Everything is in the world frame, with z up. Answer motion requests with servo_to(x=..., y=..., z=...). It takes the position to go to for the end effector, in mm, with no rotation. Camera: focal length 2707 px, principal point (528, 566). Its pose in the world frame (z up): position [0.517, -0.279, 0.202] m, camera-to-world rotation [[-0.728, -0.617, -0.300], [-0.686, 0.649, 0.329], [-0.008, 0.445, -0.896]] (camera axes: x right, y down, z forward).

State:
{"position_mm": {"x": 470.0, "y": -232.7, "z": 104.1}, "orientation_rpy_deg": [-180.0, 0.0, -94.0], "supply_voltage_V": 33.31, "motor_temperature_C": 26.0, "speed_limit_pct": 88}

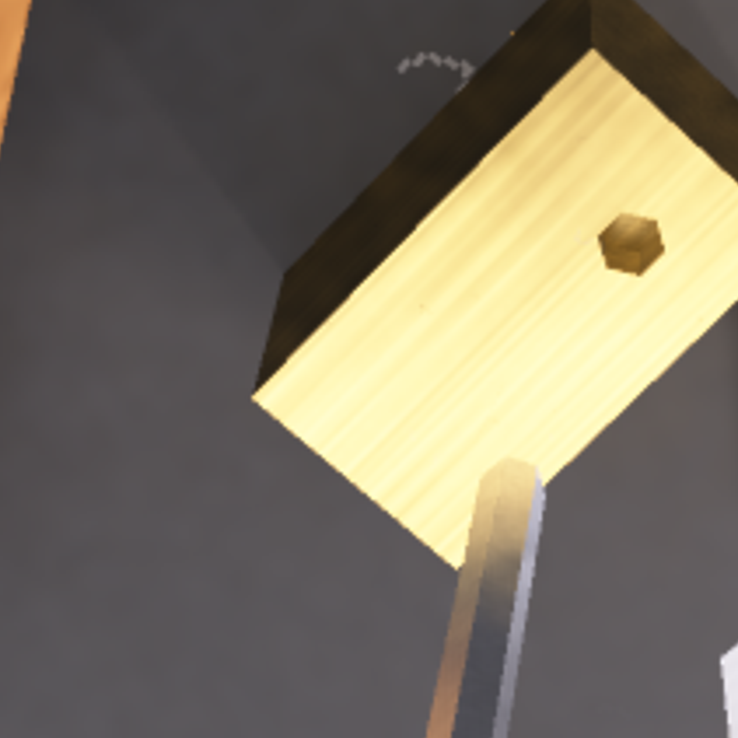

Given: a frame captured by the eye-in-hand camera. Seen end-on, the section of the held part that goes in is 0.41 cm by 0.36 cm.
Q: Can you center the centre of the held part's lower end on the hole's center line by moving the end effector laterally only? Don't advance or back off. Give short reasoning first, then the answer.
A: Now at {"x": 470.0, "y": -232.7, "z": 104.1}
Move by {"x": -1.4, "y": -9.8, "z": 0.0}
x: 470.0 - 1.4 = 468.6
y: -232.7 - 9.8 = -242.5
z: 104.1 + 0.0 = 104.1
So: servo_to(x=468.6, y=-242.5, z=104.1)
